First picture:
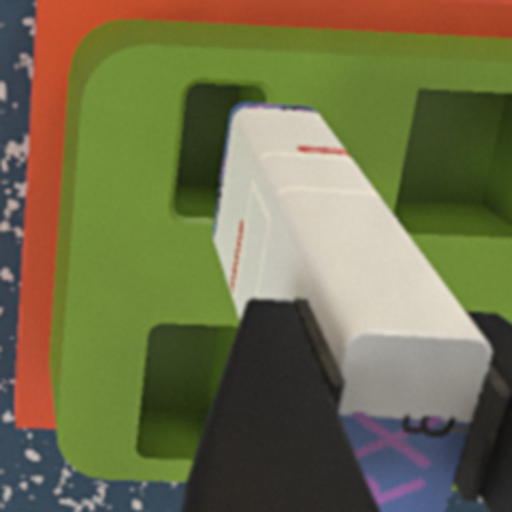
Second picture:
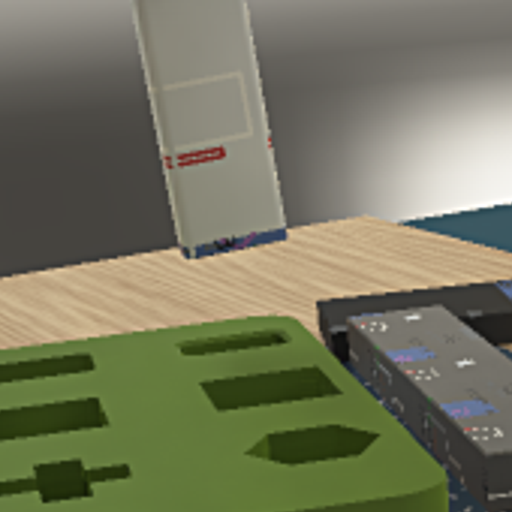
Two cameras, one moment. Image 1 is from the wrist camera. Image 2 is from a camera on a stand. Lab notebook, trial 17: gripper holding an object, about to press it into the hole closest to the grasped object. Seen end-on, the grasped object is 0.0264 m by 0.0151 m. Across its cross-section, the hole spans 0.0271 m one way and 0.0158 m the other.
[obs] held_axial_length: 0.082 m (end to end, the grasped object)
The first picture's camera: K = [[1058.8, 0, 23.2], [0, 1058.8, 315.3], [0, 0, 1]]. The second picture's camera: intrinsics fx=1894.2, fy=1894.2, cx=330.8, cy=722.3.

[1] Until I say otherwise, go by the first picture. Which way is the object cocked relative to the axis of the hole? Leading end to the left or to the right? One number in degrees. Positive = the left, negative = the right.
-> -3

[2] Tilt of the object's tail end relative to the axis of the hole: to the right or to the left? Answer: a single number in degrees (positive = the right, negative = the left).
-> -3

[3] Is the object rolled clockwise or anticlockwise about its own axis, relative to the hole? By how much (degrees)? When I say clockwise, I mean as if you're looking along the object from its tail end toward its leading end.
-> 0°

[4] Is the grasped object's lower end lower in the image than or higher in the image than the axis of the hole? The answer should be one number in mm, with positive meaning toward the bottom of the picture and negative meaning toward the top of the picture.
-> -2.3

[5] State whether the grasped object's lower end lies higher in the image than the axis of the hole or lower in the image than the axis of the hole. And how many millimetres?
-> 2.3 mm higher

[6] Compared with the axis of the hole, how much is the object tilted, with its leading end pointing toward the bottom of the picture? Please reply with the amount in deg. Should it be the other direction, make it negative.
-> -4

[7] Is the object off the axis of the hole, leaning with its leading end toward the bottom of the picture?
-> no

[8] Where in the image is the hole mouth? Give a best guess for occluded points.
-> (220, 154)

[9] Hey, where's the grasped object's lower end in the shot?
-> (264, 177)

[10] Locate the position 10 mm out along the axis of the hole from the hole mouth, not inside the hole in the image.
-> (230, 168)

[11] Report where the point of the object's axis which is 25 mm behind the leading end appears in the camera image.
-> (291, 233)

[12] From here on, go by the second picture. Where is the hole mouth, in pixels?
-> (233, 342)

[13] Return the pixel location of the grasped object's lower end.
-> (234, 247)

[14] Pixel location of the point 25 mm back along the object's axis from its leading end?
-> (215, 145)

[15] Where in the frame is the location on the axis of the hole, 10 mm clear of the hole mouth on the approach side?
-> (229, 304)

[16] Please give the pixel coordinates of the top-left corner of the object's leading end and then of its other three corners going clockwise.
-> (179, 254), (279, 233), (289, 239), (187, 260)

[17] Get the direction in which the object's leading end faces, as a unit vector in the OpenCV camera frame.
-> [0.17, 0.91, 0.37]

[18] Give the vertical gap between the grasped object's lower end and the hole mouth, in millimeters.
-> 24.7

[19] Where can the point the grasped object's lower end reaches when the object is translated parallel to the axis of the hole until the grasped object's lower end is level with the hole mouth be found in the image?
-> (244, 343)

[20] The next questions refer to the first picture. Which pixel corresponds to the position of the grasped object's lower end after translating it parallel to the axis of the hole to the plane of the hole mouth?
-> (234, 143)

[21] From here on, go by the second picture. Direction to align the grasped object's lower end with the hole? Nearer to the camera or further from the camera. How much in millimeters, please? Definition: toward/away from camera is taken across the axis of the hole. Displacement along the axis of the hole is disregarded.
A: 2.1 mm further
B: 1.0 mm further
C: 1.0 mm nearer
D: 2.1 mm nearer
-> A

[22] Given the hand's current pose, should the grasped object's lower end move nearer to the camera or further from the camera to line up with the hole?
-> further
